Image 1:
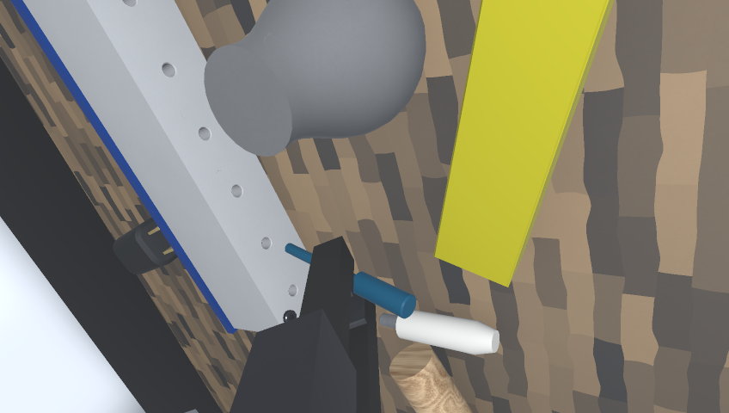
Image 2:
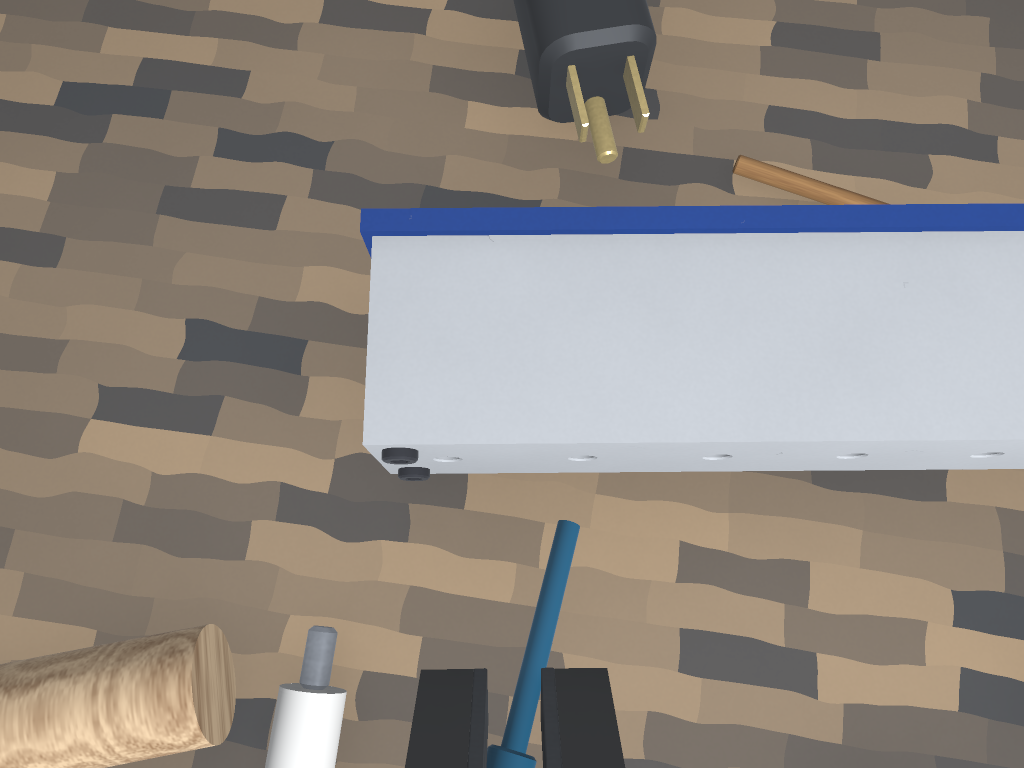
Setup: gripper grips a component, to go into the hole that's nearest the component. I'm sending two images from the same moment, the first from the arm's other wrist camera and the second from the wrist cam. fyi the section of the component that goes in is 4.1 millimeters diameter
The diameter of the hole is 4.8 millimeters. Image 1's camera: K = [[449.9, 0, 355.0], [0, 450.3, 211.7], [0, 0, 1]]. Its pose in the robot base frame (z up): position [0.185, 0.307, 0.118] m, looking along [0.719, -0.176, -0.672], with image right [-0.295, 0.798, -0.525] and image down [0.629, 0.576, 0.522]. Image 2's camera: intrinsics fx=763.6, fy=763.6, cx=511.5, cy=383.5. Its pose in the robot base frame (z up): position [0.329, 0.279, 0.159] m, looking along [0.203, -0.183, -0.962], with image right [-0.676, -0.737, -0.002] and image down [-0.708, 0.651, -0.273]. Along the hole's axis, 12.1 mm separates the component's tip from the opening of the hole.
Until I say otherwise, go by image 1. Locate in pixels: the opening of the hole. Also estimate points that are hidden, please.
(266, 243)
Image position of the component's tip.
(288, 247)
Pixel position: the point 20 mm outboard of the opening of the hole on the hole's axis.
(299, 241)
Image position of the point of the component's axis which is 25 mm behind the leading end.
(331, 268)
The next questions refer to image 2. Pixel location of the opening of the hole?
(582, 458)
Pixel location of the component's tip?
(569, 524)
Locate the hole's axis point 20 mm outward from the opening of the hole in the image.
(586, 569)
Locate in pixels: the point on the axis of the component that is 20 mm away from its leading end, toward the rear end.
(541, 634)
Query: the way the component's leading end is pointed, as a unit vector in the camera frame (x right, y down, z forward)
[0.27, -0.86, 0.44]
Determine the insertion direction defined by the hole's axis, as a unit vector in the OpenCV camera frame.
[-0.01, -0.96, 0.27]
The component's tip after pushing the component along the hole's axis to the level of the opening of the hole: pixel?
(567, 458)
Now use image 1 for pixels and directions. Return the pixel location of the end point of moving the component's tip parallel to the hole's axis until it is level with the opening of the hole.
(269, 248)
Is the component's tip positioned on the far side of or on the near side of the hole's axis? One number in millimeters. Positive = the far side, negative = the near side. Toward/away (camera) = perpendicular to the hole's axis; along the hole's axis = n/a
1.5
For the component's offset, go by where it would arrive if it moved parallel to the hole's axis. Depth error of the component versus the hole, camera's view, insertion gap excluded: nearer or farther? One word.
farther
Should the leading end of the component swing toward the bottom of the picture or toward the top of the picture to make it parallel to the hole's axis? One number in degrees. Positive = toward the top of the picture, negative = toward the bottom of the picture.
-19.4
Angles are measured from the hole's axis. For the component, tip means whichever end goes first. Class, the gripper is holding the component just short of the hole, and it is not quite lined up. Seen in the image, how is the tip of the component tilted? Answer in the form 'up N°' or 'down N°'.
up 19.4°
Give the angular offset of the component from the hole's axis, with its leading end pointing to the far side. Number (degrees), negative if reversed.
0.9
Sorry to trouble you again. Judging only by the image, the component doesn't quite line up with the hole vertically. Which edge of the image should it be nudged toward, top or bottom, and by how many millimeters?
Top, 2.4 mm
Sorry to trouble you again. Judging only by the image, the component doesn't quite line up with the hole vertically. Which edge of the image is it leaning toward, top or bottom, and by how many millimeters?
Bottom, 2.4 mm
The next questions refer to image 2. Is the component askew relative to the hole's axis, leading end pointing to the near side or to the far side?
far side
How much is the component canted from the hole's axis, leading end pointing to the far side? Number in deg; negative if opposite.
12.7
